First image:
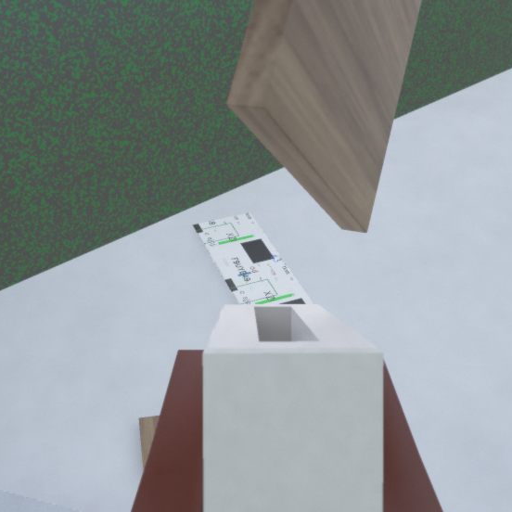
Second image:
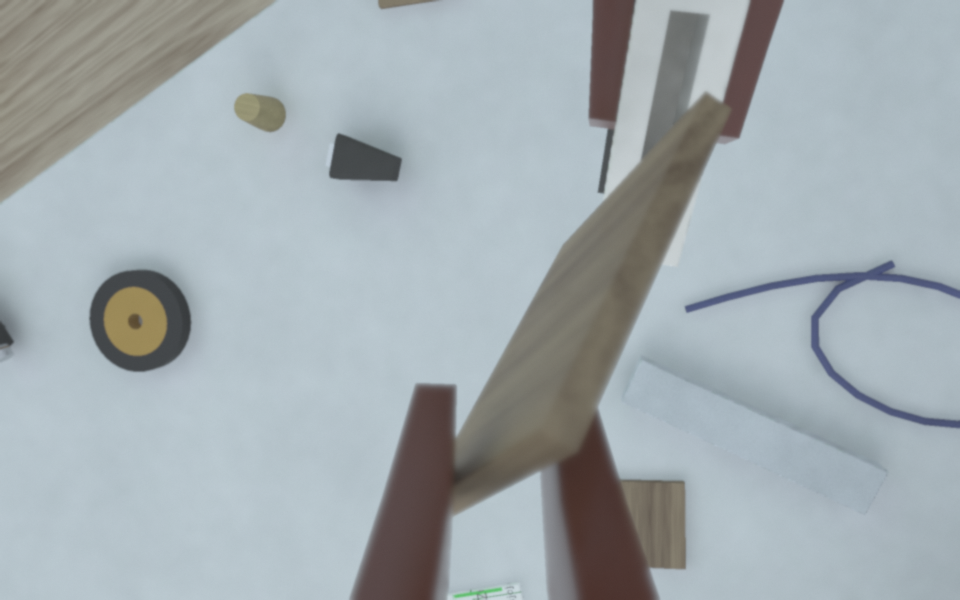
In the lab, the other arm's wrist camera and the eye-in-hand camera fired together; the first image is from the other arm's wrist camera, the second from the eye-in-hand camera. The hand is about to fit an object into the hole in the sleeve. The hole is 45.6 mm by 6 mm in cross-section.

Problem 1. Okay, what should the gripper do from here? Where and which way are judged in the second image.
Tilt the object's back end 15.2° right and 8.4° closer to the camera, pivoting on its leading end. Roll it 24.1° counterclockwise, as seen from its back end. Shift the object 3.7 mm right and 2.6 mm farther from the camera. Then guide it straight in.

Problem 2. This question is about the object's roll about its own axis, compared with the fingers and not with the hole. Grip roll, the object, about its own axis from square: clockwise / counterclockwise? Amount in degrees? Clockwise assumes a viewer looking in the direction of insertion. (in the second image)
Clockwise, 20.2°
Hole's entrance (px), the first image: (278, 319)
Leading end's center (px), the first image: (311, 183)
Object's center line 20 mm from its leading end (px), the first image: (347, 36)
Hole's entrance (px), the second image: (662, 140)
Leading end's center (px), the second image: (634, 186)
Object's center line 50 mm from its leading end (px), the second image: (495, 457)
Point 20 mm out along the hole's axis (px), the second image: (656, 212)
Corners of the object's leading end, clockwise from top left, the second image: (706, 89), (732, 108), (582, 256), (563, 244)
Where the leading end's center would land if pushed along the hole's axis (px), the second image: (641, 126)
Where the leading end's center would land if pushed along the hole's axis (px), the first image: (311, 321)

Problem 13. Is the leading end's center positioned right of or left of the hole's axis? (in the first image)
Right

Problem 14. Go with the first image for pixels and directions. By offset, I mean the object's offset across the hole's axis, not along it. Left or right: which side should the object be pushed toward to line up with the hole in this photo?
left

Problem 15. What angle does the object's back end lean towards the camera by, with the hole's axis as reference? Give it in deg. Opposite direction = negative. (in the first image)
-10.8

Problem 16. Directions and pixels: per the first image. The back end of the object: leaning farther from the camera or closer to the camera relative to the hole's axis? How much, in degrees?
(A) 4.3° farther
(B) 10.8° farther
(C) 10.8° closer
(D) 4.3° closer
B
